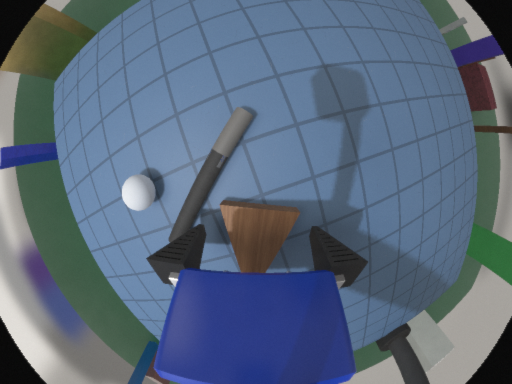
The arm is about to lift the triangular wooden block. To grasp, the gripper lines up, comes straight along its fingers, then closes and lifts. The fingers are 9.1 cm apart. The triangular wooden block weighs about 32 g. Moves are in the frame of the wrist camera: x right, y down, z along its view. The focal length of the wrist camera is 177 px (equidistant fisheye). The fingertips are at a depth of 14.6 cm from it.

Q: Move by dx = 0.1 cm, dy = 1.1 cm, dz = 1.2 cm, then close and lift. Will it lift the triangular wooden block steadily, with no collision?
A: Yes
